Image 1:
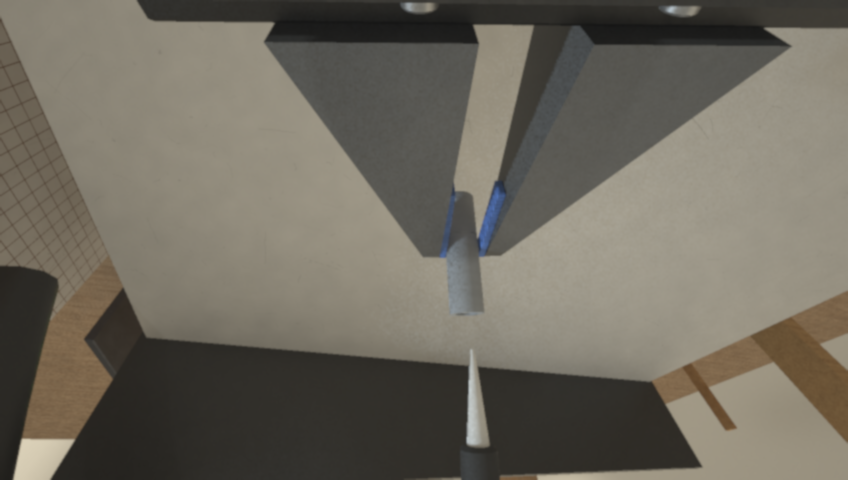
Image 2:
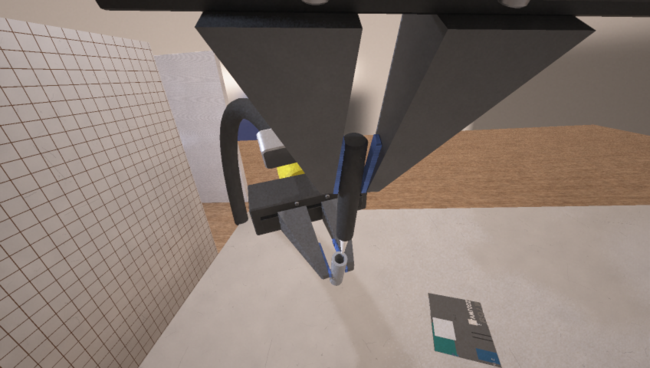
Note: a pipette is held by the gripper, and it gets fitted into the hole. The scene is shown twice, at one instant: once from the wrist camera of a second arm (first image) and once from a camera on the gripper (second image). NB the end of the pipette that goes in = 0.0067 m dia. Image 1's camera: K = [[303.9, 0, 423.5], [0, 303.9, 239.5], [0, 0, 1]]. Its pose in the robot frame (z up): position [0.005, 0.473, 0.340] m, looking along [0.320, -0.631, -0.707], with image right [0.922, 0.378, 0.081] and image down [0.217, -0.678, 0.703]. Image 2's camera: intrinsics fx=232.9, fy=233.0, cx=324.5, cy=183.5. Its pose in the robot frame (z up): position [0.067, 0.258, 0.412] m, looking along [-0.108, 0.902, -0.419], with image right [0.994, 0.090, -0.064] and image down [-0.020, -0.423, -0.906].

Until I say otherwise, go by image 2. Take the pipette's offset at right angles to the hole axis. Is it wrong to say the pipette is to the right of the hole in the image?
No
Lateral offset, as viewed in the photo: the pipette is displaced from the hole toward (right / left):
Right
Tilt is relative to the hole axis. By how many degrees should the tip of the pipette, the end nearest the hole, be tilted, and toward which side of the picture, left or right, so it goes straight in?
2° to the left
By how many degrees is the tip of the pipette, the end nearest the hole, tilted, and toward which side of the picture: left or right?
2° to the right
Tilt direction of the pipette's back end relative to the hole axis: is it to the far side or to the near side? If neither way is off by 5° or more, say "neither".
neither
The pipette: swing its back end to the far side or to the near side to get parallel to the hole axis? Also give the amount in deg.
near side, 1°
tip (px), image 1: [472, 349]
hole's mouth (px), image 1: [467, 314]
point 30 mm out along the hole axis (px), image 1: [474, 413]
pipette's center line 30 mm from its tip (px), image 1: [479, 456]
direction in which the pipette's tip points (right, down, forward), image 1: [-0.01, -0.93, 0.38]
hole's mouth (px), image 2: [339, 258]
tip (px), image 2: [342, 253]
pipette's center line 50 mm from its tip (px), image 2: [346, 213]
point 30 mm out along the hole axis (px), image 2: [342, 240]
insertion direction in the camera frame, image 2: [-0.02, 0.66, 0.75]
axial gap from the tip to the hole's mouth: 11 mm
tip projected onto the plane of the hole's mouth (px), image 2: [341, 259]
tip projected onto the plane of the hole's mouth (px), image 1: [469, 314]
